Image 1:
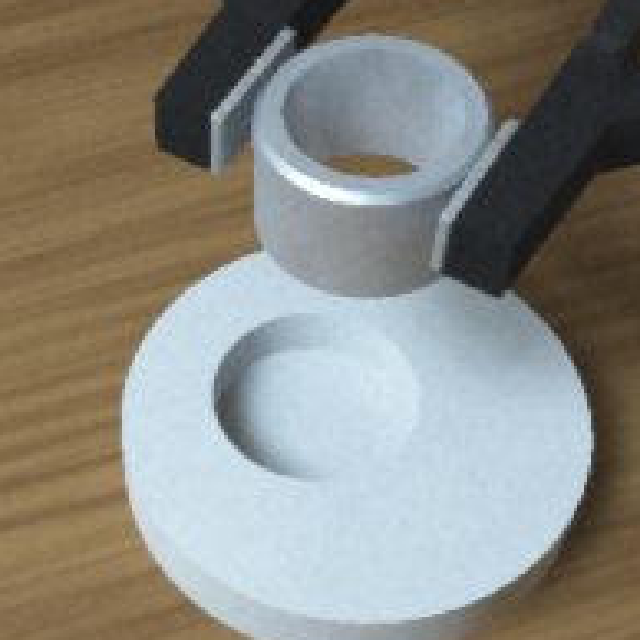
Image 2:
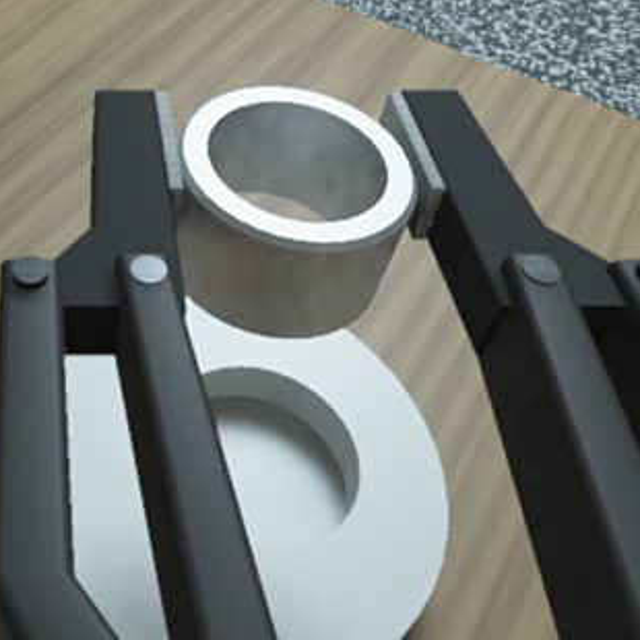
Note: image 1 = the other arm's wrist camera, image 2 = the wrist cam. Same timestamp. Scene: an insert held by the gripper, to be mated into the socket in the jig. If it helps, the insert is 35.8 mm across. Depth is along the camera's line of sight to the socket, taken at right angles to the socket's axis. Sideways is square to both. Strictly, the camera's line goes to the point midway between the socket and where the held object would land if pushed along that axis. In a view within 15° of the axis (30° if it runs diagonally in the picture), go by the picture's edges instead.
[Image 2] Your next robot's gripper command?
Shift the insert 8 mm to the right. Then guide it straight in.
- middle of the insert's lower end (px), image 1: [365, 213]
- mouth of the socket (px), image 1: [315, 394]
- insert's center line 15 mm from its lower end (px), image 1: [371, 142]
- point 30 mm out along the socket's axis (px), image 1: [325, 294]
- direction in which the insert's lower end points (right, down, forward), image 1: [0.03, 0.51, 0.86]
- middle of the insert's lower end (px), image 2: [267, 250]
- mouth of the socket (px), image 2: [257, 450]
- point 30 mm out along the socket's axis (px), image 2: [284, 365]
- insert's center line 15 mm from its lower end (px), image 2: [287, 186]
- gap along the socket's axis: 58 mm
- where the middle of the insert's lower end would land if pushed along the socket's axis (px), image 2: [219, 435]
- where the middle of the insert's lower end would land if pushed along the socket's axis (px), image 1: [339, 422]
